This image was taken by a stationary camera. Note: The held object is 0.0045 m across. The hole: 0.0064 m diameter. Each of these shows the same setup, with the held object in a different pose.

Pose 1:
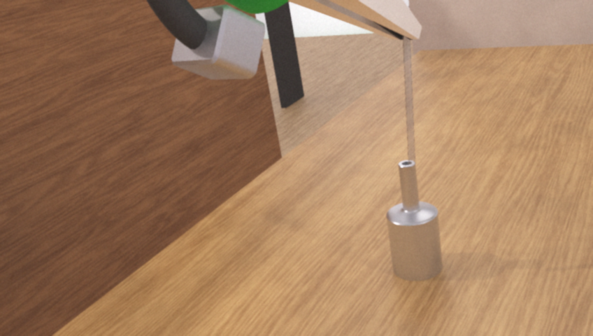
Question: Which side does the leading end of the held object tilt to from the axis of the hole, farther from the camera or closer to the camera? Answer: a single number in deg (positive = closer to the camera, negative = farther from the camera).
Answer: +7

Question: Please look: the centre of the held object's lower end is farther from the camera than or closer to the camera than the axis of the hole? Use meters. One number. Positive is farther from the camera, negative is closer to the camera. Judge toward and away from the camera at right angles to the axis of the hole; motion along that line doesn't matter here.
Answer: -0.0074
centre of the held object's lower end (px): [411, 164]
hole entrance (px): [406, 163]
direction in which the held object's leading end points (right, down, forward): [0.09, 0.96, 0.28]

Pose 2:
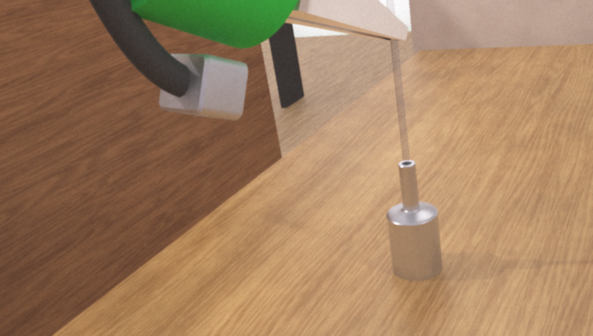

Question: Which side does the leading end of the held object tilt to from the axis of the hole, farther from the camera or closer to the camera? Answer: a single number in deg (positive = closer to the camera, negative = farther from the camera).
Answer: 0

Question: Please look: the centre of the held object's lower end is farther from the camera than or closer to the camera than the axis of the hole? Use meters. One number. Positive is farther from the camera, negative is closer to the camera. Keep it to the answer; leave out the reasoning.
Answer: 0.0000
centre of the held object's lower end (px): [406, 159]
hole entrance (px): [406, 163]
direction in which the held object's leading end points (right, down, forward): [0.16, 0.91, 0.38]

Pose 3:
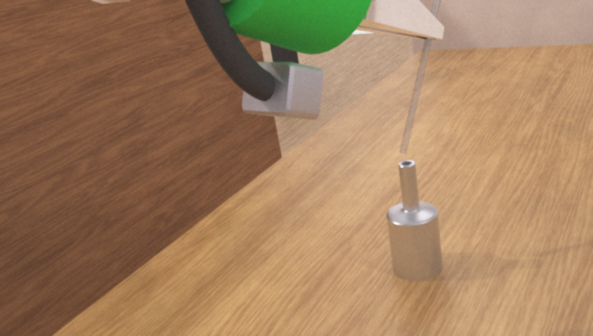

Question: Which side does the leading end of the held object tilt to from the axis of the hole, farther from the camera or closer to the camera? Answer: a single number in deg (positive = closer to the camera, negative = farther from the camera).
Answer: +23

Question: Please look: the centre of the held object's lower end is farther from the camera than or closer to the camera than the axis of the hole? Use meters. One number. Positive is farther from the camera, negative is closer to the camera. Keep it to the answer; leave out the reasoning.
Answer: +0.0093
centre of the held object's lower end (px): [402, 153]
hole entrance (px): [406, 163]
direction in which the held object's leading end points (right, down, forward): [-0.21, 0.98, 0.04]
